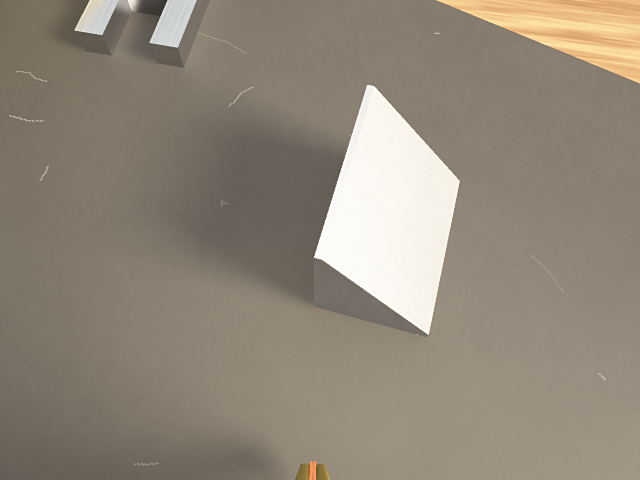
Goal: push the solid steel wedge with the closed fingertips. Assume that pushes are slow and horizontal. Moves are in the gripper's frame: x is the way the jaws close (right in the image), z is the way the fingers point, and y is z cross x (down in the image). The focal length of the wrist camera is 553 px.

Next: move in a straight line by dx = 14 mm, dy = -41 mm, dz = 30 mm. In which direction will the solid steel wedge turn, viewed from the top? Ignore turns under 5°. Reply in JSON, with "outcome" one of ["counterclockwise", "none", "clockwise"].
{"outcome": "none"}

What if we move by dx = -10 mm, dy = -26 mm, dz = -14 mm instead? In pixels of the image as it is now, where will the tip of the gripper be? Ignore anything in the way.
[271, 415]

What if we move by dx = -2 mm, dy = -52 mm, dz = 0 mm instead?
[310, 286]
